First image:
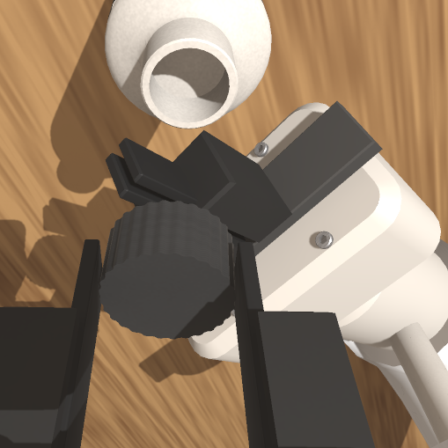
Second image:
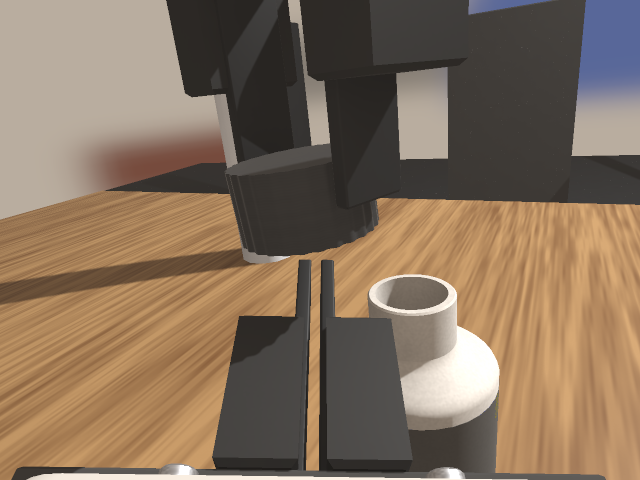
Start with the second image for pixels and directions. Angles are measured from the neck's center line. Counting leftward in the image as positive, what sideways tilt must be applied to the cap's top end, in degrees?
-3.6°
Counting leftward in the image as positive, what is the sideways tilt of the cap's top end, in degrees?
3.6°
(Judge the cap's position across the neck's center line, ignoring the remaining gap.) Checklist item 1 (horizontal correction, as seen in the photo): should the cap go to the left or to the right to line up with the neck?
Right
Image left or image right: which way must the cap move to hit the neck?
Image right
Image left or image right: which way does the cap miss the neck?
Image left
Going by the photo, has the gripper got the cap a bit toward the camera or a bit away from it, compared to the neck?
A bit toward the camera, 16.8 mm.
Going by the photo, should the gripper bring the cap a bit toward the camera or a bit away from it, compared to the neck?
A bit away from the camera, 16.8 mm.
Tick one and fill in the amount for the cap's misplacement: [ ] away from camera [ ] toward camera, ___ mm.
Toward camera, 16.8 mm
